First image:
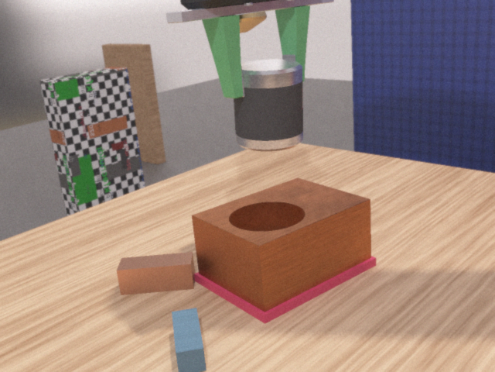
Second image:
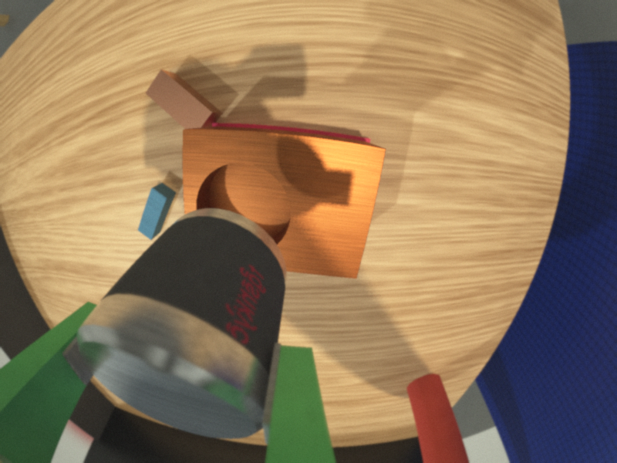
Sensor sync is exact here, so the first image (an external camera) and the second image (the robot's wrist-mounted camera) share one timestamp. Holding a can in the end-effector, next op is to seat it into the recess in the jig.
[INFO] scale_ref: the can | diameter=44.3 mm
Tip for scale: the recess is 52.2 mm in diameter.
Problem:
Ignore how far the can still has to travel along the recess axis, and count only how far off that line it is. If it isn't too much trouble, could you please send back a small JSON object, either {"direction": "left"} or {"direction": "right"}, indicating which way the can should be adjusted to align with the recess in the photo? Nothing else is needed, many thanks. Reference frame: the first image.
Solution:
{"direction": "left"}
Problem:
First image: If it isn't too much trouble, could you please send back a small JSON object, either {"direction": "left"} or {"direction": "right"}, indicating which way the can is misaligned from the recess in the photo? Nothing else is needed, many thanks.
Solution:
{"direction": "right"}
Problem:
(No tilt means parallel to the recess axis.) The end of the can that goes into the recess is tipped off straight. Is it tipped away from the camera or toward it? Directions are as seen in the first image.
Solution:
away
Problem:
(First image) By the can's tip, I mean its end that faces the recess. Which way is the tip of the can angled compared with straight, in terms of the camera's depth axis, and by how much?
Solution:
Away from the camera, 2°
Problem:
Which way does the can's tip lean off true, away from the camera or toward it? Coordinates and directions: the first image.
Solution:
Away
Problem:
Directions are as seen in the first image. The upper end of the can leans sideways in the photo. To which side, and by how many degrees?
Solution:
Right, 2°
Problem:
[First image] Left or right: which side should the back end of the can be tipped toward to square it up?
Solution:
Left
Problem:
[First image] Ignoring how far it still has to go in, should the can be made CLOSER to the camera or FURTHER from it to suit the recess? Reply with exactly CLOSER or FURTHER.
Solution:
CLOSER
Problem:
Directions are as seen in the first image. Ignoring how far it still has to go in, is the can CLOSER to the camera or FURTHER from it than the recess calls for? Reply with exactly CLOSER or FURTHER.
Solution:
FURTHER
